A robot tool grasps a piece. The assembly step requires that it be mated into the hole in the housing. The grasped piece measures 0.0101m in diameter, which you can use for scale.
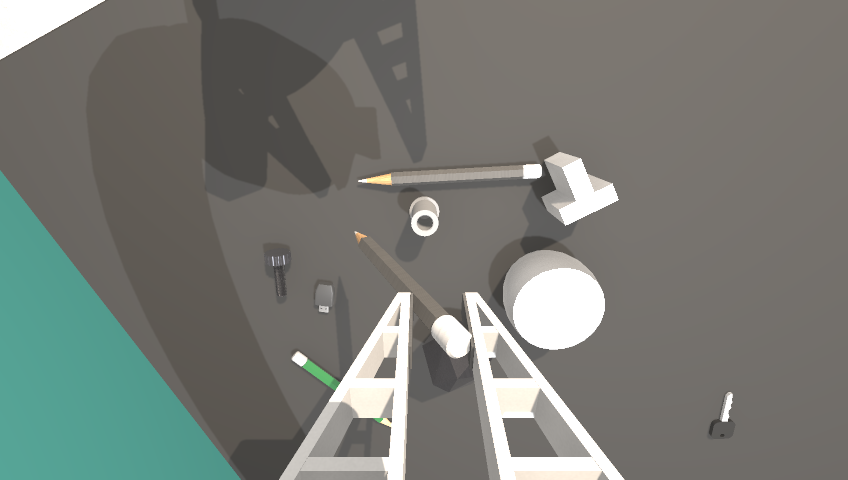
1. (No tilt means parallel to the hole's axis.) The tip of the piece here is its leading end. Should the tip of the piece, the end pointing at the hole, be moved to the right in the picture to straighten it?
Yes

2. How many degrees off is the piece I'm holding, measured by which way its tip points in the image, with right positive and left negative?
-23.3°

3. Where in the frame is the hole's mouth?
[424, 223]

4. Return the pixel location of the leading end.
[355, 232]

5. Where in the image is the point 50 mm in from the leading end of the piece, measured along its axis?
[380, 259]

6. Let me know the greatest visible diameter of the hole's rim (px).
16 px

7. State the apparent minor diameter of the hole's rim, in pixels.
15 px

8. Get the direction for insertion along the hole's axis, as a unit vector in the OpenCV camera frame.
[0.00, -0.31, 0.95]

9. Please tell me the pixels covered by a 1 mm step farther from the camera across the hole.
1.4

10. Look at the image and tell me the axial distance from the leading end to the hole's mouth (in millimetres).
23.1 mm

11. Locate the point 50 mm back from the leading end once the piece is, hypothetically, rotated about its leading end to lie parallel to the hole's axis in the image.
[339, 262]

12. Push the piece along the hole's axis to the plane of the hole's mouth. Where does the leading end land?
[360, 221]
